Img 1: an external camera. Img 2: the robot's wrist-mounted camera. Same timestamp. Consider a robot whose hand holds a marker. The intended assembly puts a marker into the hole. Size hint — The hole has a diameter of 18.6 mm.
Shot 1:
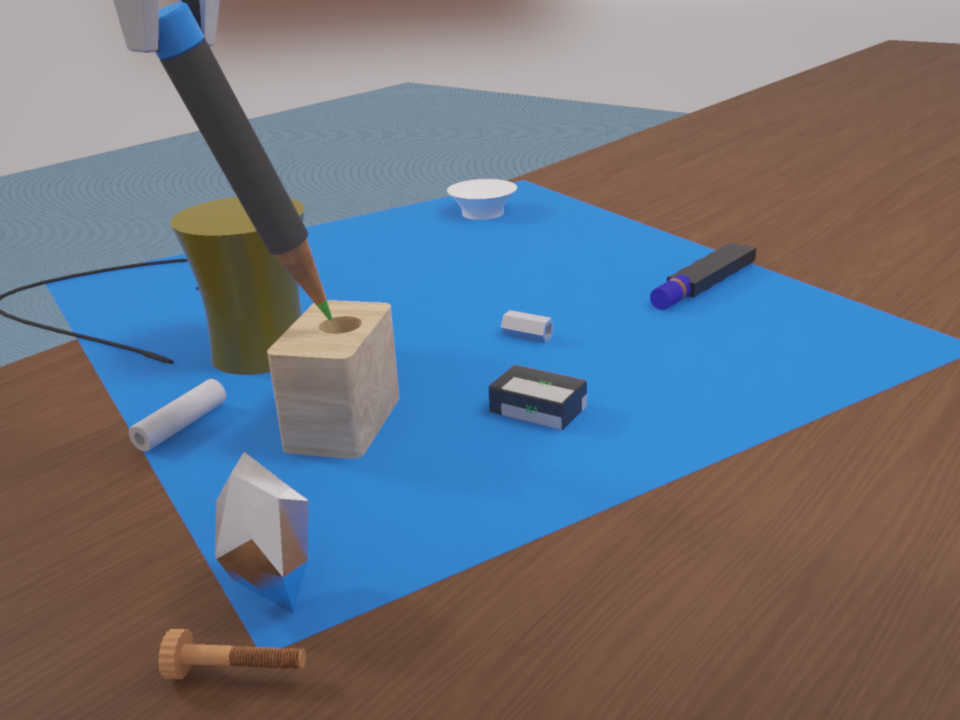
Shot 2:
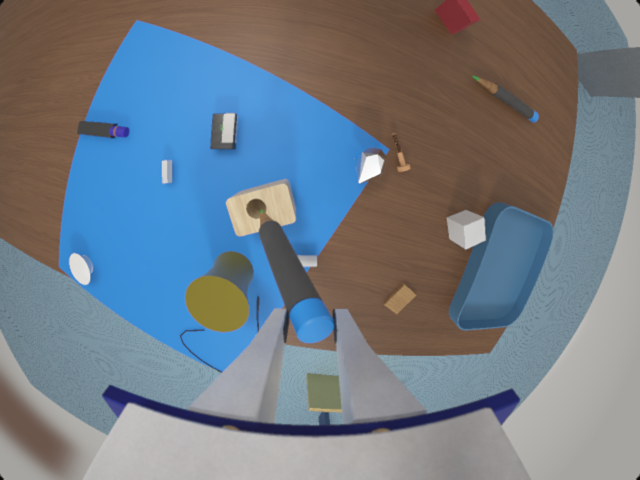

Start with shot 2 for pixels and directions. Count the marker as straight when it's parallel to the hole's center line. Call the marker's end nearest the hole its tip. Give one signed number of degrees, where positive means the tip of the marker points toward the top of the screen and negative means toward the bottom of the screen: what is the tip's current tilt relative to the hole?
11

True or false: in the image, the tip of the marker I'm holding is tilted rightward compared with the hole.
False

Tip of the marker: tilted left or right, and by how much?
Left by 16°

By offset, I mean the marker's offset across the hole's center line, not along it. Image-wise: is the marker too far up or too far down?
Too far down

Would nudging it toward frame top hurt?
No

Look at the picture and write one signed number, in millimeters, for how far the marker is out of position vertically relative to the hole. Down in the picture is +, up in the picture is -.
+0.9 mm

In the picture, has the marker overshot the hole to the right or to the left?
It has overshot to the right.

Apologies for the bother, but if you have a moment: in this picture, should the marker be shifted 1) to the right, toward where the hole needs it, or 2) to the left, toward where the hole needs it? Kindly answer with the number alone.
2

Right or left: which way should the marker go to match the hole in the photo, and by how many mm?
Left, 5.2 mm
